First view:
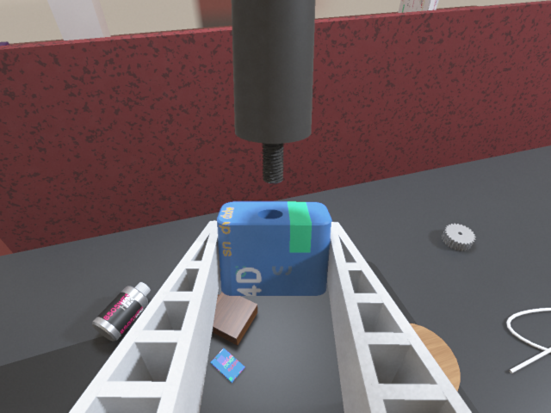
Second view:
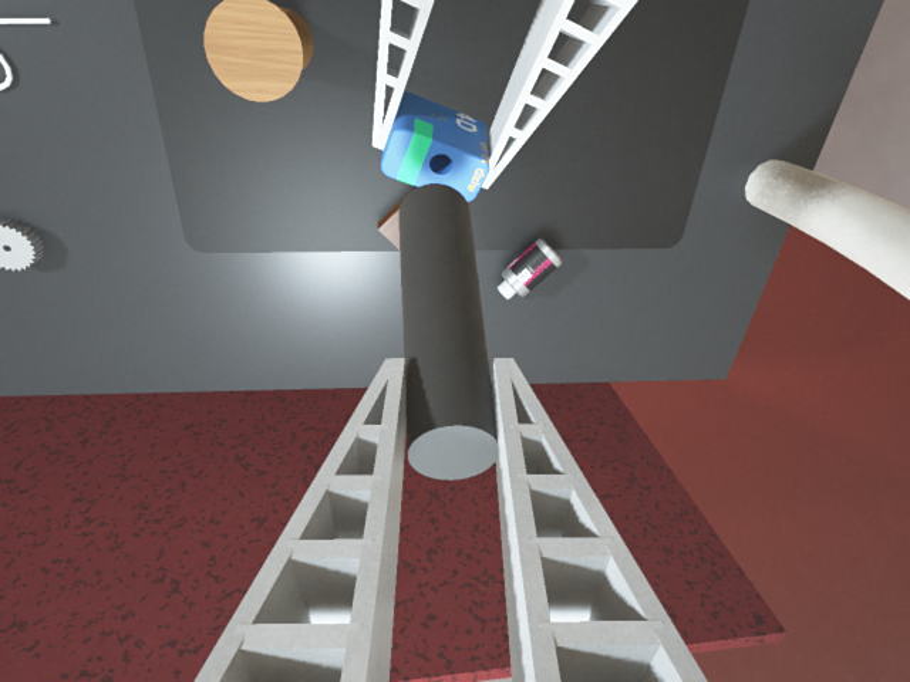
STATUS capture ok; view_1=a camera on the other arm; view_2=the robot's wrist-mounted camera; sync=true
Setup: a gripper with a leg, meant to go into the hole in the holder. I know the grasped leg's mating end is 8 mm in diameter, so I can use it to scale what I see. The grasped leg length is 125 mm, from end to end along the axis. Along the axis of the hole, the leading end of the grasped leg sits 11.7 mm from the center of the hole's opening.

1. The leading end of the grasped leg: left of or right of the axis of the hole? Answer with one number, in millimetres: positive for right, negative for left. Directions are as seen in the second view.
-3.0
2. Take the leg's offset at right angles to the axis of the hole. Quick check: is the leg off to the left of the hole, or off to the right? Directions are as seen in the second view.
It's off to the left.
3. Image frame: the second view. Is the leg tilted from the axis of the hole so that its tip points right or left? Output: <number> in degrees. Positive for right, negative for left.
-3
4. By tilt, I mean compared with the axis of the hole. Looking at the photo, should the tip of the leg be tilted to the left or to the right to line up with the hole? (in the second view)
To the right.
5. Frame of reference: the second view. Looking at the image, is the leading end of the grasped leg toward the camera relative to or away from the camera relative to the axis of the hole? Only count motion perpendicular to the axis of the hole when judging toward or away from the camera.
Away
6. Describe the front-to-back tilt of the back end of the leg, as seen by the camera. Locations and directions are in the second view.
Leaning toward the camera
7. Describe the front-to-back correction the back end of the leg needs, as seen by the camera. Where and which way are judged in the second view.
Leaning away from the camera
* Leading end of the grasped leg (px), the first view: [272, 179]
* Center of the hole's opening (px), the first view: [270, 214]
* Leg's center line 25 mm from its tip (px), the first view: [273, 113]
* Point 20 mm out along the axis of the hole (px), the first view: [270, 162]
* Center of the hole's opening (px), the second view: [441, 164]
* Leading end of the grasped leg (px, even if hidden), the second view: [432, 193]
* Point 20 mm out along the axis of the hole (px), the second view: [440, 194]
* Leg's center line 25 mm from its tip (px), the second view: [435, 225]
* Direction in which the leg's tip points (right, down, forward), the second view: [-0.07, -0.68, 0.73]
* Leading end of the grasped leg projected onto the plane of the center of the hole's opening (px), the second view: [433, 176]
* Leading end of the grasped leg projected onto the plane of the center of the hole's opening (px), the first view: [272, 208]
